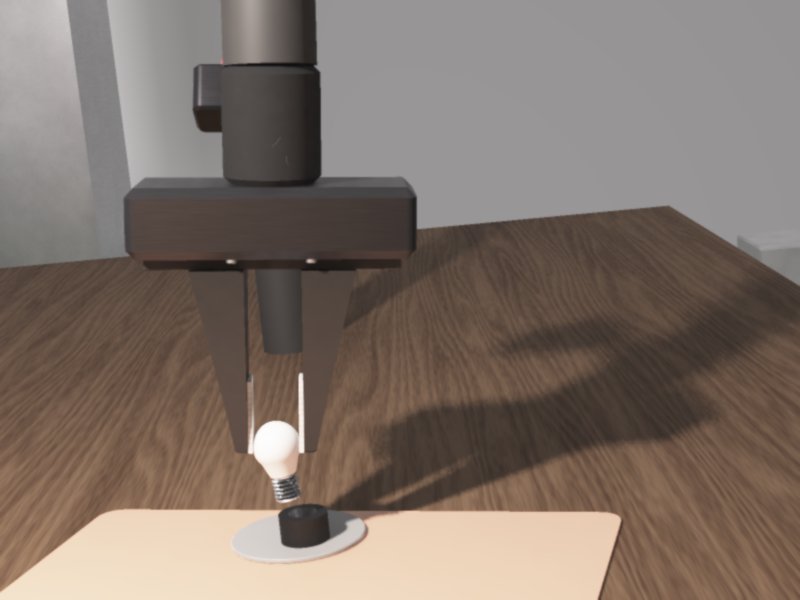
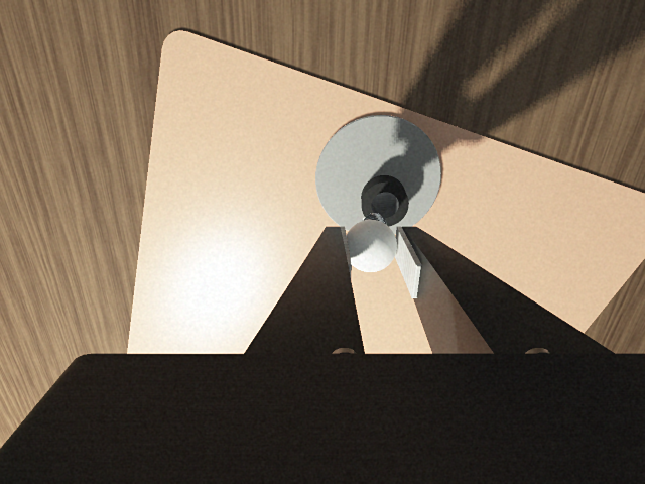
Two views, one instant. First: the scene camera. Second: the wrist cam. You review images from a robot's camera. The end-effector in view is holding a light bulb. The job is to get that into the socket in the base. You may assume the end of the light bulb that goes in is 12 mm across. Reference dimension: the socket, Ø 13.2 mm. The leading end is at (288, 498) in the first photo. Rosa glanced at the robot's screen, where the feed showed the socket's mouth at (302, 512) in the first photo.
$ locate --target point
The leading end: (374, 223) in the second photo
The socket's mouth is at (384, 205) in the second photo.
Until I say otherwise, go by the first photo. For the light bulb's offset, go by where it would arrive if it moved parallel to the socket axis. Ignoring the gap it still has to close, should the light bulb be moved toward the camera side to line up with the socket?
No
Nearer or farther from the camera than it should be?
nearer
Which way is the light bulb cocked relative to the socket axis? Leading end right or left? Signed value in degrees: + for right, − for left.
6
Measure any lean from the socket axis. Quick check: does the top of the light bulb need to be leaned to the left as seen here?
No.
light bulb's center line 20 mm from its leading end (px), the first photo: (279, 456)
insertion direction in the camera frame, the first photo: [0.09, 0.98, 0.20]
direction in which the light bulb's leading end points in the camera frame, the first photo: [0.20, 0.96, 0.18]
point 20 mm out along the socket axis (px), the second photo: (388, 220)
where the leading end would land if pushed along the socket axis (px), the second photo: (373, 216)
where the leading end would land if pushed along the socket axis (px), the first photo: (291, 518)
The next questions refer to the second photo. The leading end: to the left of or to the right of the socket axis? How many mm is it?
6.4 mm left
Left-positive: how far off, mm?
6.4 mm
